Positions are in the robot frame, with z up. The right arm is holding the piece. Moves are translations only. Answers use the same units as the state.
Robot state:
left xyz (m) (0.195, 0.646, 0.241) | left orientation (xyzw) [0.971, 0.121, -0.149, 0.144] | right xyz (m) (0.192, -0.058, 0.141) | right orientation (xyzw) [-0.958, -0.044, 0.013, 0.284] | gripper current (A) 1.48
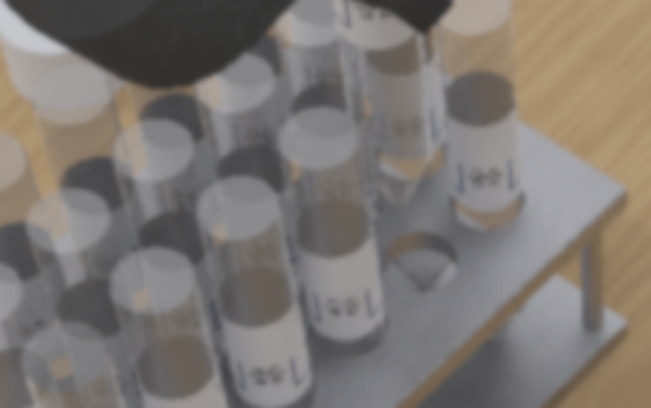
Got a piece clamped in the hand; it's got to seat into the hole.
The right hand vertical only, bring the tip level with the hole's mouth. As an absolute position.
(0.192, -0.058, 0.115)

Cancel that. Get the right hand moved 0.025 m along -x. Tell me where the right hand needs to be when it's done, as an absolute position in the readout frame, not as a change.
(0.167, -0.058, 0.141)

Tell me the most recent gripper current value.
1.48 A
